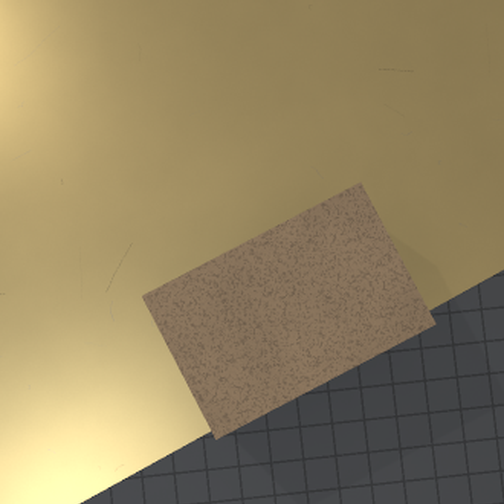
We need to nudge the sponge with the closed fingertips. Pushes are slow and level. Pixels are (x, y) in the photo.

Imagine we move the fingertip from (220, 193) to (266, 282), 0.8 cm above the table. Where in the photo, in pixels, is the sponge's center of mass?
(285, 310)

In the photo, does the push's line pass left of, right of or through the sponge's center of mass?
Through it

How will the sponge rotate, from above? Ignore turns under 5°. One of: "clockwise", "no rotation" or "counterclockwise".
no rotation
